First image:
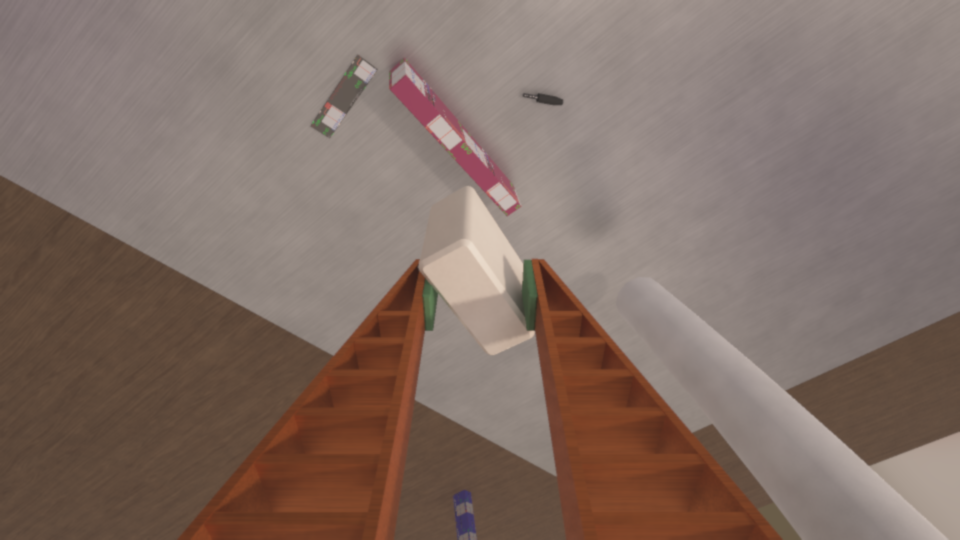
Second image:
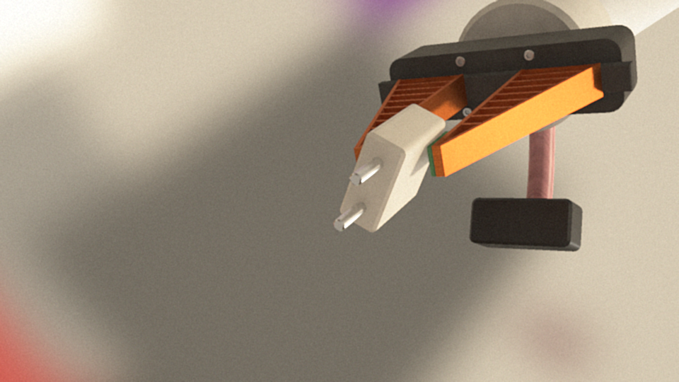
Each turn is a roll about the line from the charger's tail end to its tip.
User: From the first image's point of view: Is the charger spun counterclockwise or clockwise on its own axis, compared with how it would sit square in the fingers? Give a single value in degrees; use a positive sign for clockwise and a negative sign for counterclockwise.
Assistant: -31
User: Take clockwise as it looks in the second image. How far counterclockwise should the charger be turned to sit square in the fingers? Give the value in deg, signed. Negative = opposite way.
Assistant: 31
